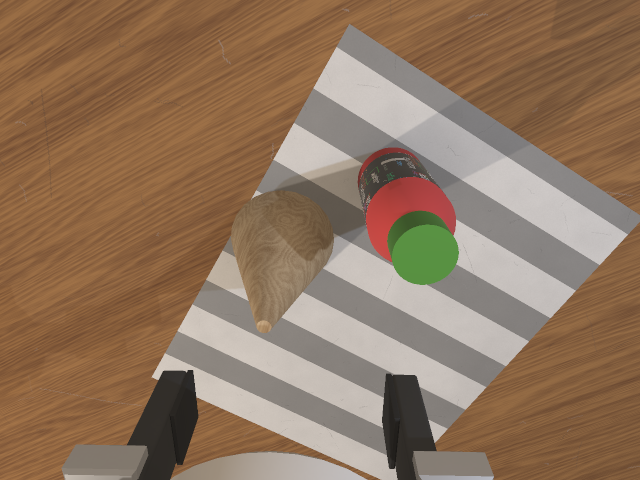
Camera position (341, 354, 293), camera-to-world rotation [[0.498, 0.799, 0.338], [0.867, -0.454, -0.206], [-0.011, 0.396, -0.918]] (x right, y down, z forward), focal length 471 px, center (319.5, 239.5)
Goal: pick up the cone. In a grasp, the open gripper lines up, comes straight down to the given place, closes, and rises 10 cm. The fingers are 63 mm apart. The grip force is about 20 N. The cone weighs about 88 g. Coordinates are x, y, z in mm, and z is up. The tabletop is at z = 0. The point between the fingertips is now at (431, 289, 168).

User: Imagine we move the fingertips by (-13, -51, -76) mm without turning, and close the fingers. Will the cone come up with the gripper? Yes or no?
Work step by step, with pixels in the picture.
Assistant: Open fingertips: (136, 309) and (262, 311)
Their height above the table: 92 mm
Way in: a finger hits the cone at (259, 321).
Answer: No

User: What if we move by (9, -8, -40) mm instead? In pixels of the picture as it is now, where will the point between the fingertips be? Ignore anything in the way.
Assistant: (290, 352)

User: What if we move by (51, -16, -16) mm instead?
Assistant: (324, 469)

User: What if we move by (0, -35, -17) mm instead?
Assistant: (215, 399)

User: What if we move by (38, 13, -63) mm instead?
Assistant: (363, 347)

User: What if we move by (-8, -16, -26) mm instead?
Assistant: (247, 350)

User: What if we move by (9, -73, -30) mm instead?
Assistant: (162, 425)

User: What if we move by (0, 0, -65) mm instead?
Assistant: (299, 297)
